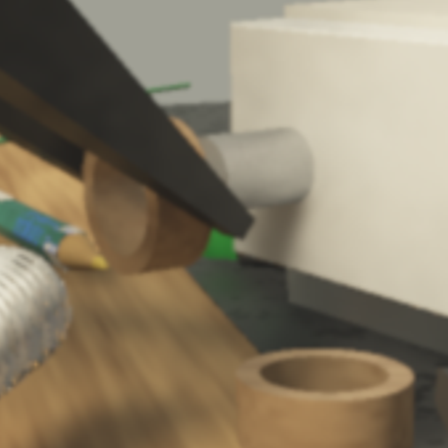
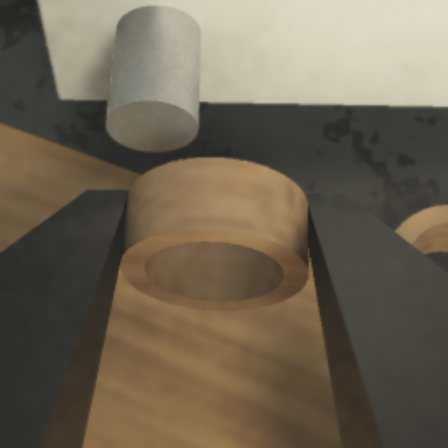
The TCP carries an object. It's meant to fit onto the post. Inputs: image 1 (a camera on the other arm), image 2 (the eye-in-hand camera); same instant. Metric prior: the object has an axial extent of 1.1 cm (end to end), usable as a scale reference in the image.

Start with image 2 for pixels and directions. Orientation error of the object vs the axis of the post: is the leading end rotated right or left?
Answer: right
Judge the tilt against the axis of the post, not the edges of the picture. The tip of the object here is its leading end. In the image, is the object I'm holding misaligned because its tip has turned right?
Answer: Yes
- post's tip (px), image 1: (205, 176)
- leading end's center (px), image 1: (174, 192)
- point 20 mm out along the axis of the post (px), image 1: (113, 188)
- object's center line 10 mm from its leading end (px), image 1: (125, 198)
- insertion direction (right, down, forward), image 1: [0.90, -0.10, 0.41]
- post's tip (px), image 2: (152, 127)
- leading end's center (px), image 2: (217, 203)
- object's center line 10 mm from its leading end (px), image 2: (214, 264)
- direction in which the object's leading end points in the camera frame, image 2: [0.05, -0.79, 0.61]
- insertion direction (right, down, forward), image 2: [0.02, -0.79, 0.61]
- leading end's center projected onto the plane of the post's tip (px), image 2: (219, 128)
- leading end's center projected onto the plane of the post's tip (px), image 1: (238, 183)
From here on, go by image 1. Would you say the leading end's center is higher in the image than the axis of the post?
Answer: no
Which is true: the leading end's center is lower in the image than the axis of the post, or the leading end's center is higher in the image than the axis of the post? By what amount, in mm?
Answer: lower, 2.2 mm
